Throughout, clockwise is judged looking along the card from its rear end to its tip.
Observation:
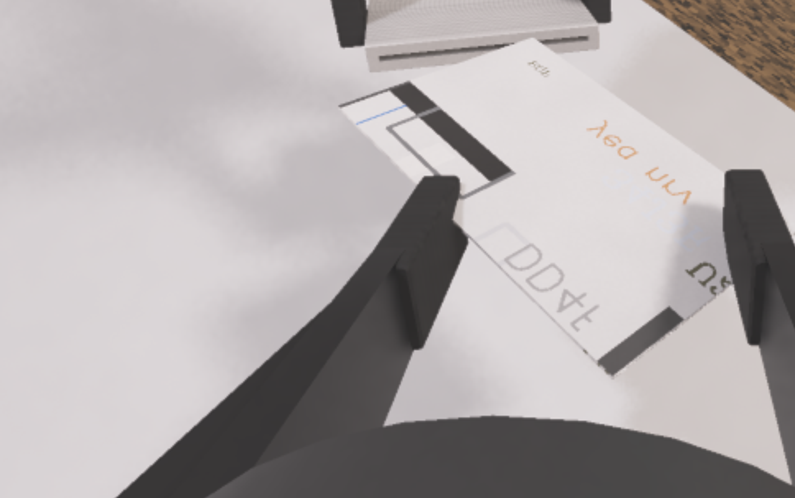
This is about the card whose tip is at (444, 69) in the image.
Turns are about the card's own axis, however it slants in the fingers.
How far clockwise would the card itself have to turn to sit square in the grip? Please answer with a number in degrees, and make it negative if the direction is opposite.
-14
